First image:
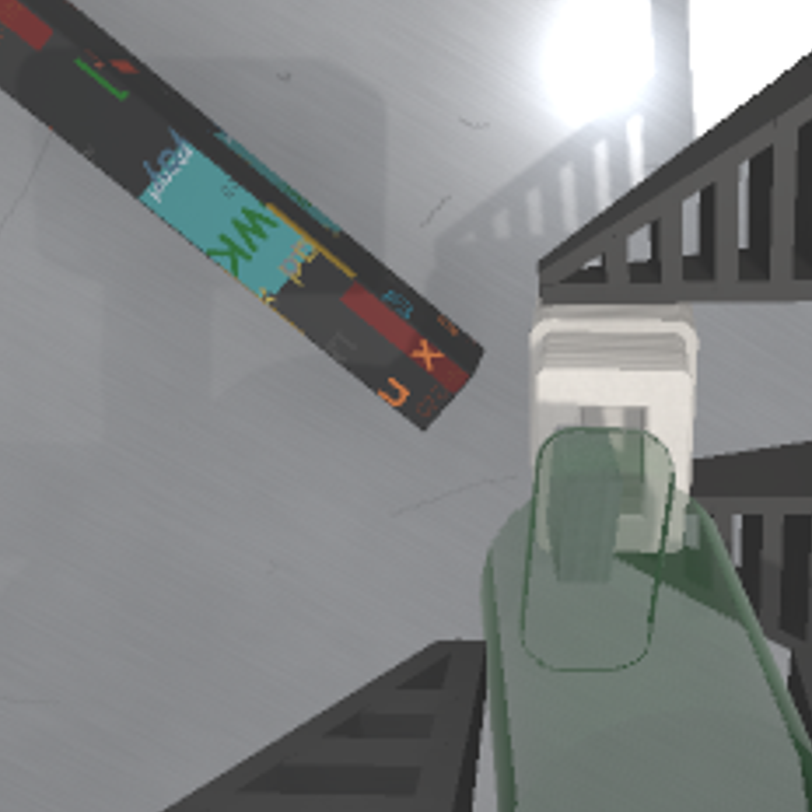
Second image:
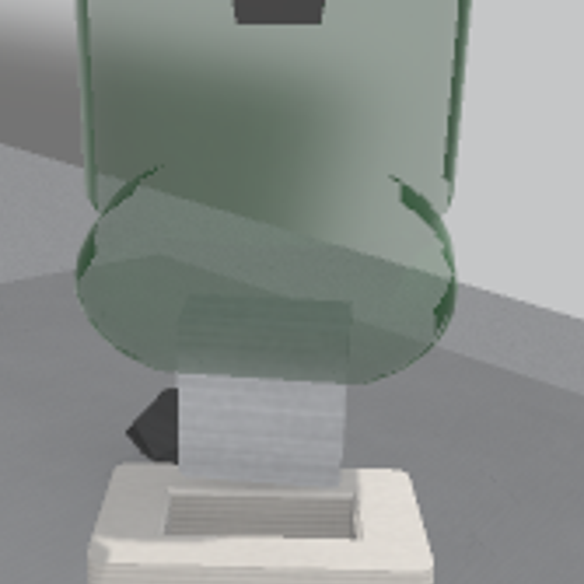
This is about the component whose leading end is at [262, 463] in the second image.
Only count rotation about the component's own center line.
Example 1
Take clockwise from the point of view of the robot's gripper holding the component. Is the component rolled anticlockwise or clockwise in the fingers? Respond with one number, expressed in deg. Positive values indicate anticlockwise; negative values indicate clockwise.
-6

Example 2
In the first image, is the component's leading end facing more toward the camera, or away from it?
Away
